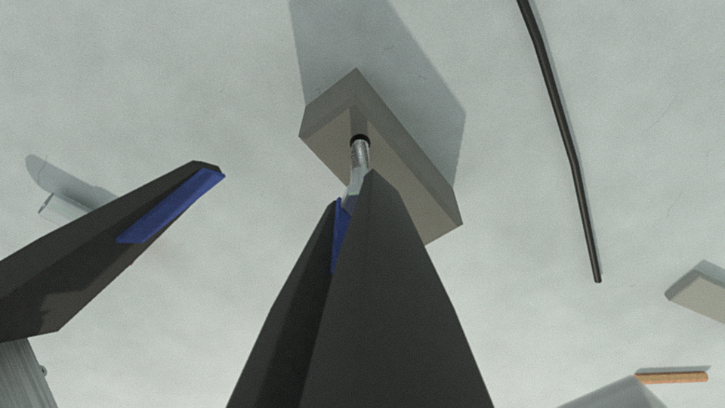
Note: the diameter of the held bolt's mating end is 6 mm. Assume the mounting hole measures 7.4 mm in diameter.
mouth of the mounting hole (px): (360, 143)
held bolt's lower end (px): (360, 146)
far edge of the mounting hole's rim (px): (360, 152)
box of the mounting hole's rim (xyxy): [349, 133, 370, 152]
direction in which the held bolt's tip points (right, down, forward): [0.00, -0.58, 0.81]
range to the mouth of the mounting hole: 16.4 cm
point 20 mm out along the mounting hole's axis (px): (359, 173)
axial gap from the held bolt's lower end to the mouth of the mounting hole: 0.0014 m
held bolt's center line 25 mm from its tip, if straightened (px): (359, 186)
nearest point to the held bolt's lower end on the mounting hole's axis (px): (360, 145)
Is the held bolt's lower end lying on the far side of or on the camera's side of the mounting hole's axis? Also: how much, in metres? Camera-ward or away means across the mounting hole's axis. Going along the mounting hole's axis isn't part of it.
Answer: far side, 0.0006 m
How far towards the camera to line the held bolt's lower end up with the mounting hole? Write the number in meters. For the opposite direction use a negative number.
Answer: 0.0006
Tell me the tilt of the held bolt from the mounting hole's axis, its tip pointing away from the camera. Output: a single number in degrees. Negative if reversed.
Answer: 0
